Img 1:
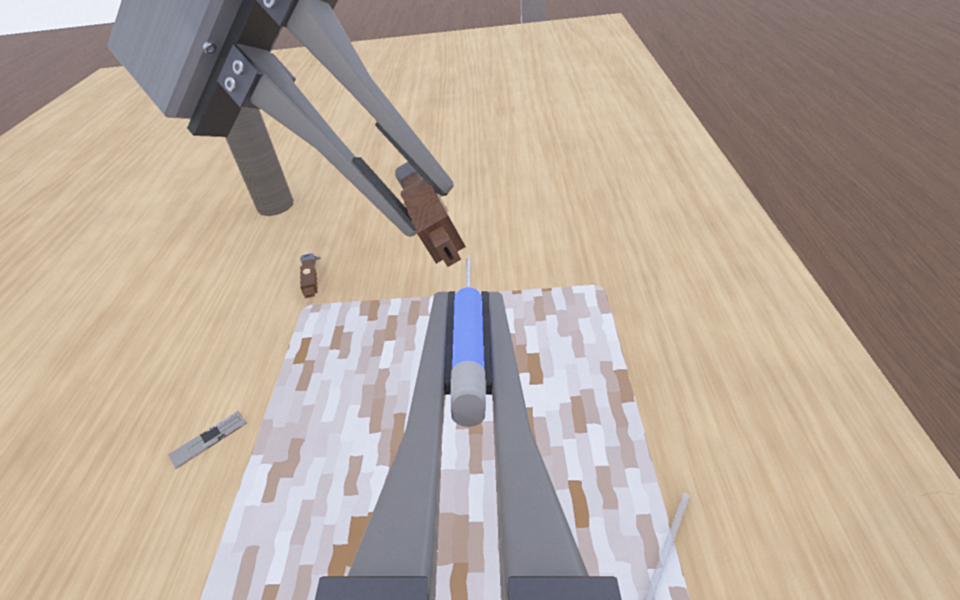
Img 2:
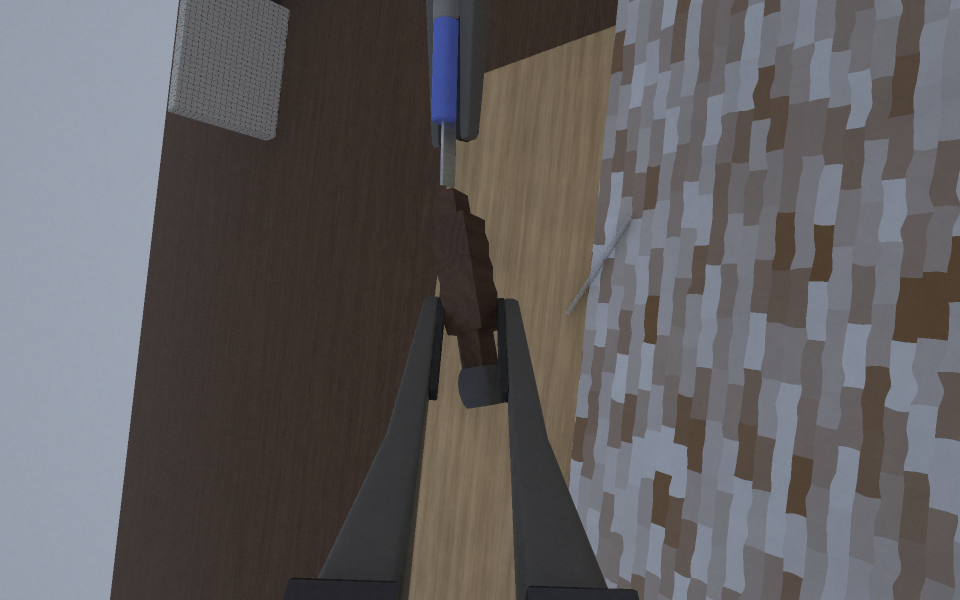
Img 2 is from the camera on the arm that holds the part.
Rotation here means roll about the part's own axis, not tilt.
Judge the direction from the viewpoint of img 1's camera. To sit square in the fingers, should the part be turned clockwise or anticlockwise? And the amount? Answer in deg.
Anticlockwise, 29.0°

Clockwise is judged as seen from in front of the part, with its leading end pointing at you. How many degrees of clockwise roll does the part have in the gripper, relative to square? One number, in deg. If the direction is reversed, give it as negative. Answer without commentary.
29.0

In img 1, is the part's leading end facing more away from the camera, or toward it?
Toward
